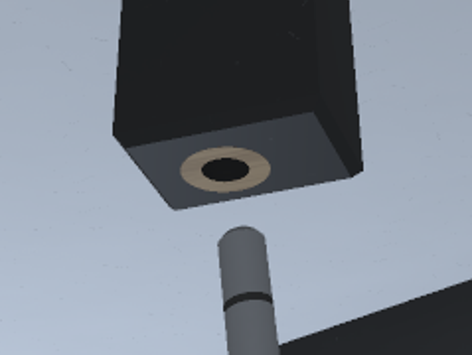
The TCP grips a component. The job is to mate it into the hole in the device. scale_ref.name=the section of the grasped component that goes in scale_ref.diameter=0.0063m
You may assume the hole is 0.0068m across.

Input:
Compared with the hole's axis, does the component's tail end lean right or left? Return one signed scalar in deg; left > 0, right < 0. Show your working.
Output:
Tip at (240, 234)
10 mm back along its center line: (249, 312)
If it were straight, that would be at (241, 314)
The difference has a component of 7.8 px right
At about 7.91 px/mm, that's 7.8 / 7.91 = 1.0 mm
Its tail end leans asin(1.0 / 10) = 6° that way, so its tip points left
Final answer: -6
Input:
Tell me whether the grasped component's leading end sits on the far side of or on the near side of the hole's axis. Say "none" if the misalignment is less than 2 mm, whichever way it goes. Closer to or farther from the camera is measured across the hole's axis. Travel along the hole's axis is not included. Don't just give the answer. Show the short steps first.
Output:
Tip at (240, 234), hole at (225, 169)
Gap along the axis ≈ 10.5 mm
Pushed straight in, it lands at (239, 158)
Its miss has a component of 11.0 px to the near side
Scale that way ≈ 3.59 px/mm
Offset = 11.0 / 3.59 = 3.1 mm
Final answer: near side
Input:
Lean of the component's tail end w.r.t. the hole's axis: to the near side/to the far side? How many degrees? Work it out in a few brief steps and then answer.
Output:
If it were straight, the component would be seen about 65° from end-on
It's seen about 63° from end-on
Its tail end leans 65 - 63 = 2° to the near side, so its tip points to the far side
Final answer: near side, 2°
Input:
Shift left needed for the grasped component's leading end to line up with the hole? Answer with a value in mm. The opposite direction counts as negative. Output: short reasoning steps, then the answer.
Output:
Tip at (240, 234), hole at (225, 169)
Gap along the axis ≈ 10.5 mm
Pushed straight in, it lands at (239, 158)
Its miss has a component of 14.6 px right
Scale that way ≈ 7.17 px/mm
Offset = 14.6 / 7.17 = 2.0 mm
Final answer: 2.0
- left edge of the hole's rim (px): (201, 170)
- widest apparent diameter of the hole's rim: 48 px
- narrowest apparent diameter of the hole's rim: 24 px
